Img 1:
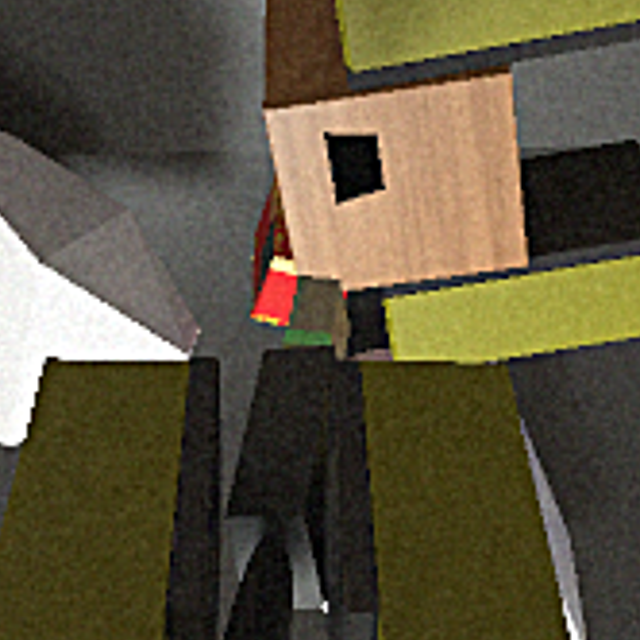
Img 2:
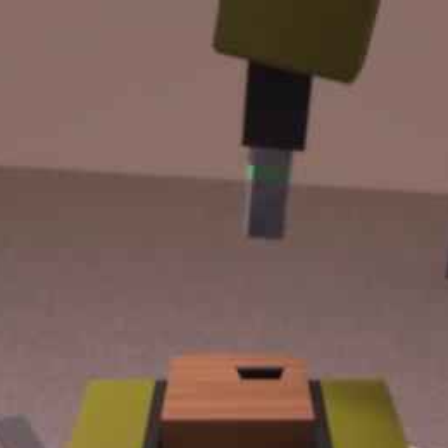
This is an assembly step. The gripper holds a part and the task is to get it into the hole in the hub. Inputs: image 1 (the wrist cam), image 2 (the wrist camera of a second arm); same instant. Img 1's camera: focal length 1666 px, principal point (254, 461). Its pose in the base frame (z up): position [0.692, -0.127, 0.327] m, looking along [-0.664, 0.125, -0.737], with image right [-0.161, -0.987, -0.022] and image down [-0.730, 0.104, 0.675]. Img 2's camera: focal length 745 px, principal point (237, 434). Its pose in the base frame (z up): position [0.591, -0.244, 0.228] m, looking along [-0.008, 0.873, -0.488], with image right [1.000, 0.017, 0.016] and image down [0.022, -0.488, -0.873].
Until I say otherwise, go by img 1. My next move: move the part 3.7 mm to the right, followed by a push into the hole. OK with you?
Not yet. Tilt the part's tail end 7.0 degrees to the right and 3.8 degrees away from the viewer, pivoting on its tip. Then make that move, and slide it straight in.
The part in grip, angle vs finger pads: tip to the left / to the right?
Right
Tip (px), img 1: (325, 304)
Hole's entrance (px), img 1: (355, 165)
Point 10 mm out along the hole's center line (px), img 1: (358, 219)
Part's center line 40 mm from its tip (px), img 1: (270, 586)
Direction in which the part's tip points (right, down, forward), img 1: [0.14, -0.64, 0.76]
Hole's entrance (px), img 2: (260, 373)
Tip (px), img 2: (264, 237)
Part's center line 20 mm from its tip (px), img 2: (275, 111)
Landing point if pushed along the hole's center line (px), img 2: (261, 365)
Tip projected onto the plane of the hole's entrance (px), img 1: (321, 167)
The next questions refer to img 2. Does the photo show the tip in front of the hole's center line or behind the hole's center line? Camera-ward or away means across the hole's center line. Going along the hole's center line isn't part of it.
Behind
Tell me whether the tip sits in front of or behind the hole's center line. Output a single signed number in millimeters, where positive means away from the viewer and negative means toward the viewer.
3.7
